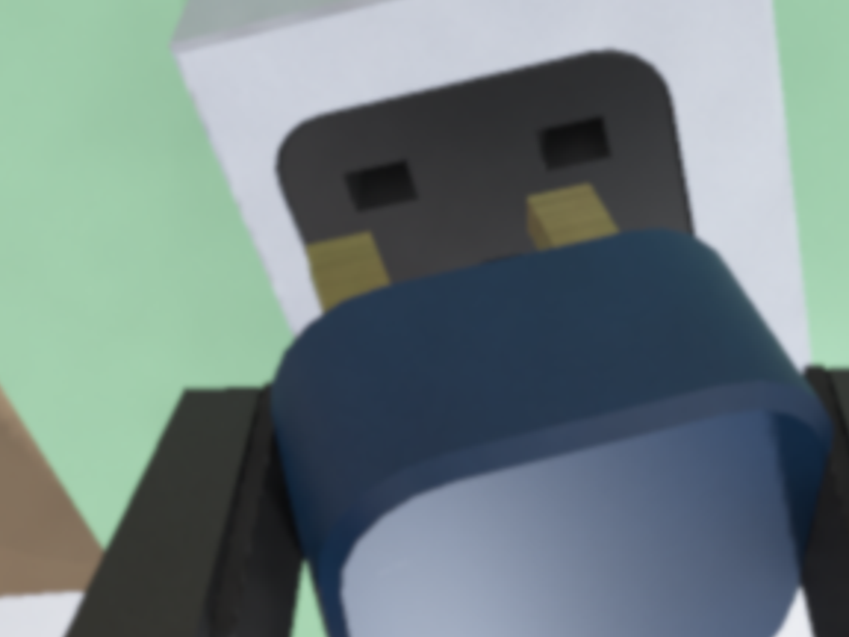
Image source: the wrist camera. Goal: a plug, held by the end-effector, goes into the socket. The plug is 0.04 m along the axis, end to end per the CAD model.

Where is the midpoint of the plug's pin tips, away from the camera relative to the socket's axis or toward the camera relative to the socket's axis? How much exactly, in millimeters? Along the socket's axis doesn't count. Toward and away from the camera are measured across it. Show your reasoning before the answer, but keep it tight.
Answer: Leading end at (454, 302), socket at (496, 236)
Gap along the axis ≈ 19.6 mm
Pushed straight in, it lands at (459, 201)
Its miss has a component of 34.4 px toward the camera
Scale that way ≈ 7.56 px/mm
Offset = 34.4 / 7.56 = 4.6 mm
So: toward, 4.6 mm
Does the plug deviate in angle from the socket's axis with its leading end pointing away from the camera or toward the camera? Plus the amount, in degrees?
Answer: toward, 4°
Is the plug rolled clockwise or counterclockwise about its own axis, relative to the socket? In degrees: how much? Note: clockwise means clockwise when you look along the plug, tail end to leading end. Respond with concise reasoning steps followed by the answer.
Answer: Across its leading end, its midline runs from (319, 333) to (585, 272)
Matched to the socket, that would run from (325, 353) to (583, 252)
So it's rolled about 11° clockwise
So: clockwise, 11°
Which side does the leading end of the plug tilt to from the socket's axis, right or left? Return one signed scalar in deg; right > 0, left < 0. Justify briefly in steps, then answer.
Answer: Leading end at (454, 302)
30 mm back along its center line: (549, 516)
If it were straight, that would be at (443, 507)
The difference has a component of 106.3 px right
At about 11.59 px/mm, that's 106.3 / 11.59 = 9.2 mm
Its tail end leans asin(9.2 / 30) = 18° that way, so its leading end points left
So: -18
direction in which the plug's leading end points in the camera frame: [-0.28, -0.70, 0.66]
